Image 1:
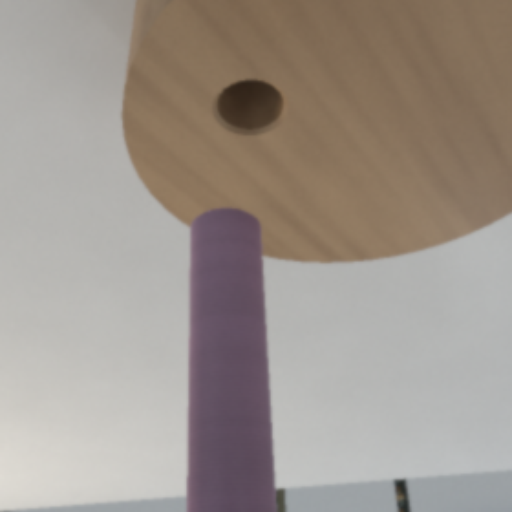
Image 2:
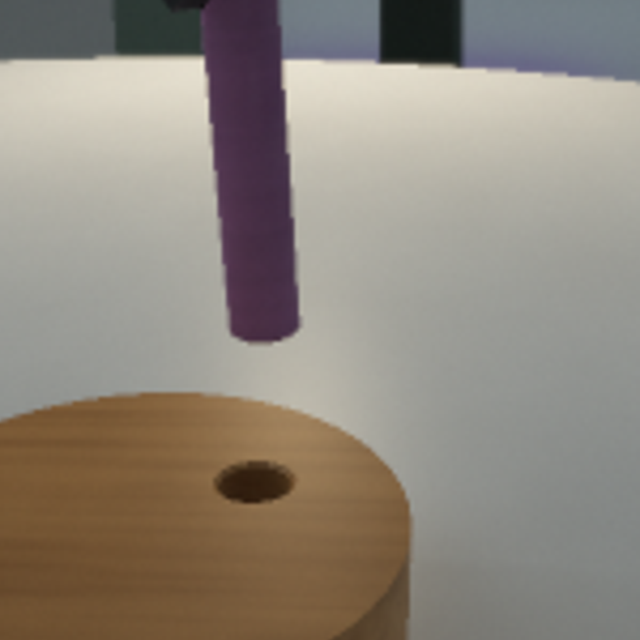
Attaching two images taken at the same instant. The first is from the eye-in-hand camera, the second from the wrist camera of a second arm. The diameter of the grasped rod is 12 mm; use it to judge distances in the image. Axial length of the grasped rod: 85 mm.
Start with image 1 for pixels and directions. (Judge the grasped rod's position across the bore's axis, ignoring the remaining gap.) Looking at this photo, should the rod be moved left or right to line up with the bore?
It should be moved right.

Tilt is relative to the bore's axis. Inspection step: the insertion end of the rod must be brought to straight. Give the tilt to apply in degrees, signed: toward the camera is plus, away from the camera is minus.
-2°
